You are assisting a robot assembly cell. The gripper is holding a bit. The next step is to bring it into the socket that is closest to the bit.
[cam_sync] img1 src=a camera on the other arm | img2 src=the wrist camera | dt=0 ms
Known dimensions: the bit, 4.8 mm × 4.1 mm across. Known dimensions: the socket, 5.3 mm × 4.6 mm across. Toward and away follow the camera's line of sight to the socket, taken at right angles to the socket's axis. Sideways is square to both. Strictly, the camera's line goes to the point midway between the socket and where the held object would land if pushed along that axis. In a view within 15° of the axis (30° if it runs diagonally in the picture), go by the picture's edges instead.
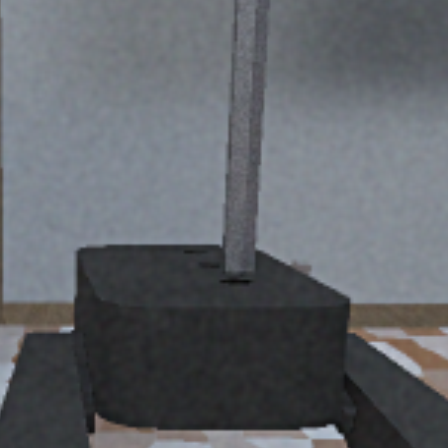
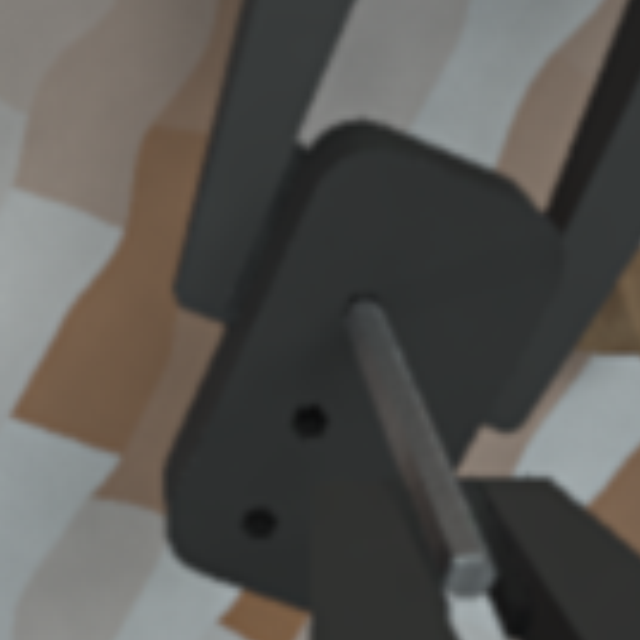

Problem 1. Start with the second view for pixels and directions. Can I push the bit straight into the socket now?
Yes. It's lined up and straight, so slide it straight in.
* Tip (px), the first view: (237, 272)
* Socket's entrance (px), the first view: (236, 281)
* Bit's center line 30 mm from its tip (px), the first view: (249, 55)
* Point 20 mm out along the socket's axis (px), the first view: (243, 139)
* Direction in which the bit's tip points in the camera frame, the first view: [0.00, 0.97, 0.23]
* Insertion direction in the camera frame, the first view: [0.00, 0.97, 0.23]
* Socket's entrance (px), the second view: (362, 313)
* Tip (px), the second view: (363, 316)
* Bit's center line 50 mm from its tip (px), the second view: (436, 496)
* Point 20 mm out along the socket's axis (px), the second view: (387, 373)
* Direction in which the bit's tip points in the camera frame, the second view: [0.00, -0.47, 0.88]
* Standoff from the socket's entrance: 1.3 mm
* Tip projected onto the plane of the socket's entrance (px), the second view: (361, 313)
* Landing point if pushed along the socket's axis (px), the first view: (237, 281)
